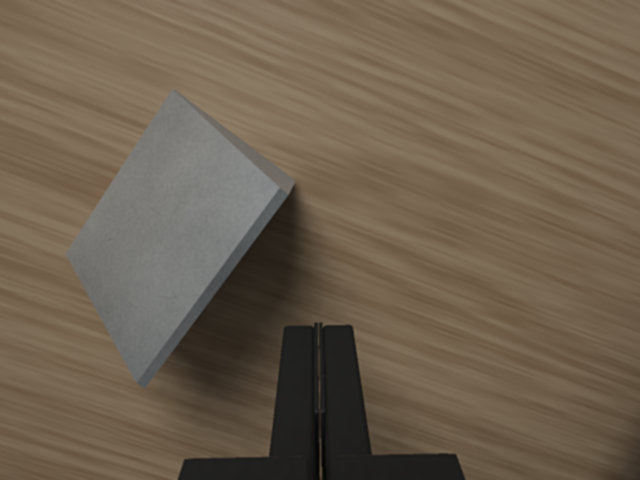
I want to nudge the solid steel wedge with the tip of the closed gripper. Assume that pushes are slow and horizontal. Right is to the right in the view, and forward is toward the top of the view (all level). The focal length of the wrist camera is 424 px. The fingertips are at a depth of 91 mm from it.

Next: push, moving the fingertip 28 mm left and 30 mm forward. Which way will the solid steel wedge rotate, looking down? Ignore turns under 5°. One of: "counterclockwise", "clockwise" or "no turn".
counterclockwise
